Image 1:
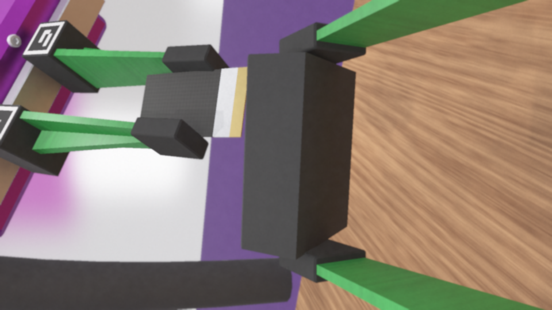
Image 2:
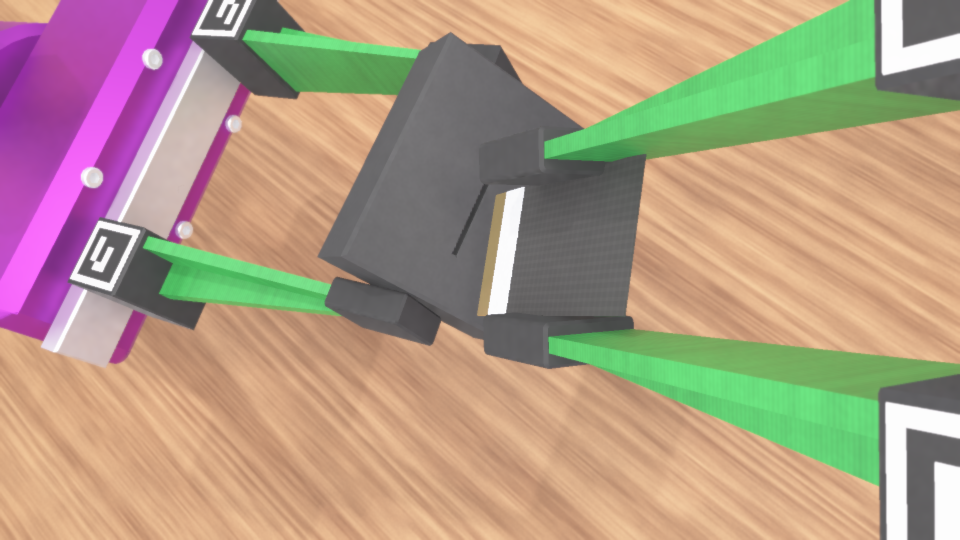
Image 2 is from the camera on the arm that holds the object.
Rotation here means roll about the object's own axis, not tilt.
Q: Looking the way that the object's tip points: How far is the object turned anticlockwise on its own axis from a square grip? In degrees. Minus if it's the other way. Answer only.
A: -14
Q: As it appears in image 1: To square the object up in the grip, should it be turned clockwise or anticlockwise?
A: clockwise
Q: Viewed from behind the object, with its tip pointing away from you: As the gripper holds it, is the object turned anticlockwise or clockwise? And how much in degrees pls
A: 14° clockwise
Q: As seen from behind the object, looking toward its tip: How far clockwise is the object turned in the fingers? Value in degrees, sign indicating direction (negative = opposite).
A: 14
